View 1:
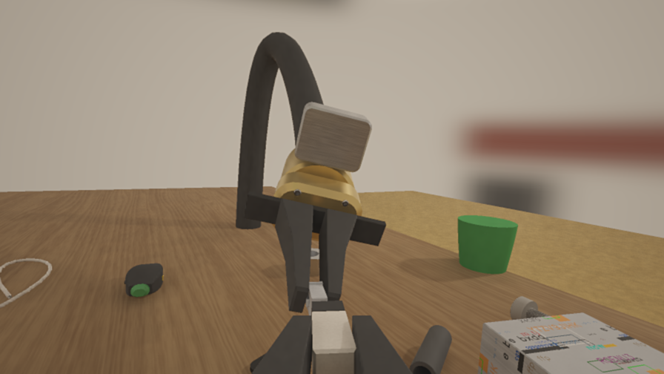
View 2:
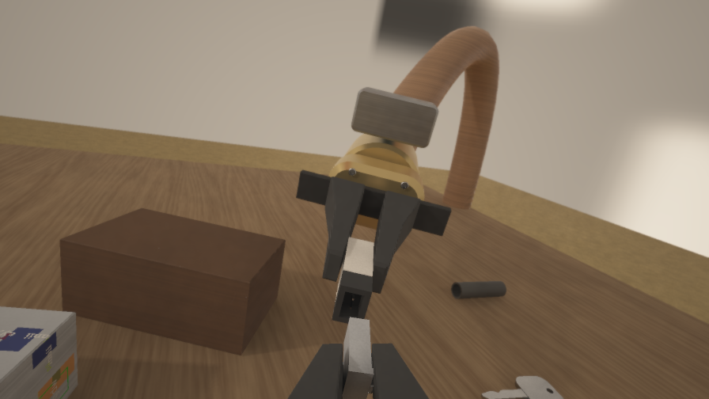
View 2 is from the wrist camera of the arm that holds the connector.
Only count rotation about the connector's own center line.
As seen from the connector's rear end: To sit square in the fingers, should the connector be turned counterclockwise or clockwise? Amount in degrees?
counterclockwise, 11 deg

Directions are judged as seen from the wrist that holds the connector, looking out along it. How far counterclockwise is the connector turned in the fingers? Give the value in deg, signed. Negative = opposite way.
-11

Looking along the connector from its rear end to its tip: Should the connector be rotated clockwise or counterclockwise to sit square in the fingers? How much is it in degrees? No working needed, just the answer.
counterclockwise, 11 deg

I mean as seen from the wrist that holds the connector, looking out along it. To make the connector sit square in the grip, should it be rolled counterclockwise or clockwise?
counterclockwise
